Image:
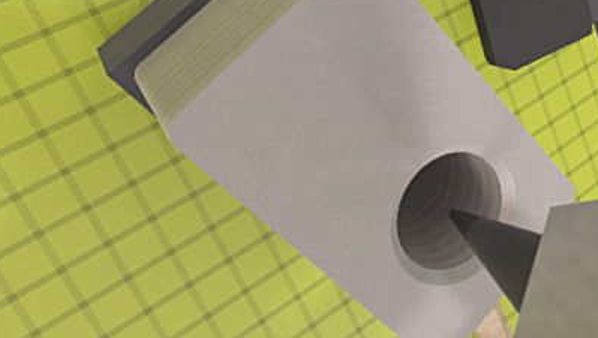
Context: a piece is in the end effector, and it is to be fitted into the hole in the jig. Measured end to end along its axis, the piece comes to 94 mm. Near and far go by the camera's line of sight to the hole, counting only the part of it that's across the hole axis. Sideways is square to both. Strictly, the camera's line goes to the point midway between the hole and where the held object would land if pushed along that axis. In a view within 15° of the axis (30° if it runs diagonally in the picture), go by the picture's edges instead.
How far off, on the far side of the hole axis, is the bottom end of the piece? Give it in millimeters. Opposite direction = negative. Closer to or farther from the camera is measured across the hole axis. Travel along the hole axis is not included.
-0.7

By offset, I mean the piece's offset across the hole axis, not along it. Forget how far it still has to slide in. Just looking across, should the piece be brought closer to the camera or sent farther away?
farther away
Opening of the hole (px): (456, 214)
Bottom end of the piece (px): (453, 213)
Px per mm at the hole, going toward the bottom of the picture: 6.6
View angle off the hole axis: 36 degrees

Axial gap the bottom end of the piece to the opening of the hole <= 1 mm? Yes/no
Yes
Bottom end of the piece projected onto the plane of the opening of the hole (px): (452, 213)
